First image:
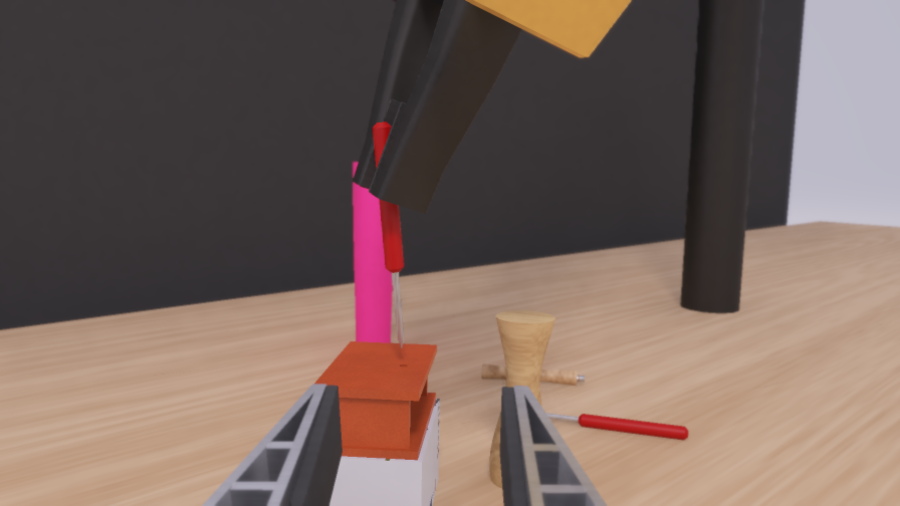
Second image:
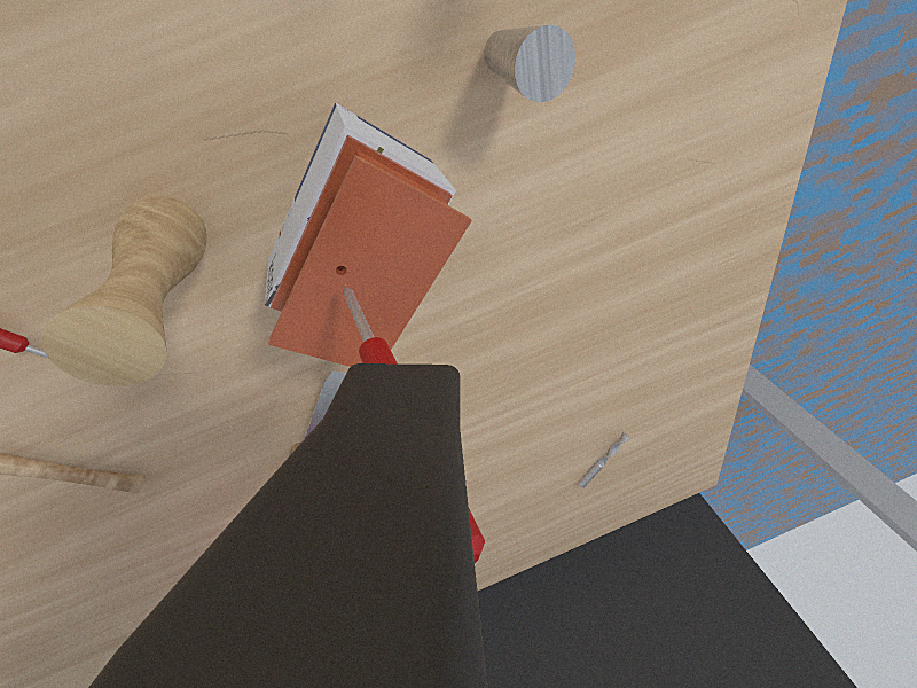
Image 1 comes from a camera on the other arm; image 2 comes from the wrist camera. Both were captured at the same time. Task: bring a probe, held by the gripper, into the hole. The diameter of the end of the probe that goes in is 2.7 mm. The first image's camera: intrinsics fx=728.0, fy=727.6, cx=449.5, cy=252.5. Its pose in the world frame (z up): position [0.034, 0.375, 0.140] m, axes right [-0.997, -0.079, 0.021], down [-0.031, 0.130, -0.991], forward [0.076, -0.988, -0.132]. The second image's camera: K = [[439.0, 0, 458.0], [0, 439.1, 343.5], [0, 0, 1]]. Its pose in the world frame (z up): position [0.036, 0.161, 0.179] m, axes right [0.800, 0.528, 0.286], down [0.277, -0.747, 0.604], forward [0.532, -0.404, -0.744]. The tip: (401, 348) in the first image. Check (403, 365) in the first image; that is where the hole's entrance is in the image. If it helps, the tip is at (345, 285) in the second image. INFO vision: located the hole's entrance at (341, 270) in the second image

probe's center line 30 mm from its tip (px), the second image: (371, 345)
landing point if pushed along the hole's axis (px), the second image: (343, 274)
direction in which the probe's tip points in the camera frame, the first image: [0.07, 0.98, 0.21]
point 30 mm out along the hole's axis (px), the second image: (352, 329)
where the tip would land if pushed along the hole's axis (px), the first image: (401, 364)
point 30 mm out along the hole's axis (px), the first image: (404, 288)
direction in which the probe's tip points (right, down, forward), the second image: [-0.40, -0.56, 0.73]
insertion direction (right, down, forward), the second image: [-0.29, -0.60, 0.74]
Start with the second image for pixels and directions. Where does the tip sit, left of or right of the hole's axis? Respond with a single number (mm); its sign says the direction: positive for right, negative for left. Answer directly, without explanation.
0.3
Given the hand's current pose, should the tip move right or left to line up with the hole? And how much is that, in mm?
left, 0.3 mm
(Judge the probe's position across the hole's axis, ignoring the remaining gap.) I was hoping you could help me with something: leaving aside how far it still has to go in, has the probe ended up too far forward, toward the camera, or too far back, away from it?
back
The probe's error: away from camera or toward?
Away from the camera.
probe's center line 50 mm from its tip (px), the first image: (390, 219)
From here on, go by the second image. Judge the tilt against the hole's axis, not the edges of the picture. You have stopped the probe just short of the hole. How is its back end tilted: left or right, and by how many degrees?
Right, 7°
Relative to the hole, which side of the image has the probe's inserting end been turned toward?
Left
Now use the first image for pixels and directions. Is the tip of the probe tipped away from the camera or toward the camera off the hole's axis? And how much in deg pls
away, 4°
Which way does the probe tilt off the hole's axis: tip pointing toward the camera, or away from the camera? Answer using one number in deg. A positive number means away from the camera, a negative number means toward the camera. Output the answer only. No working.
4
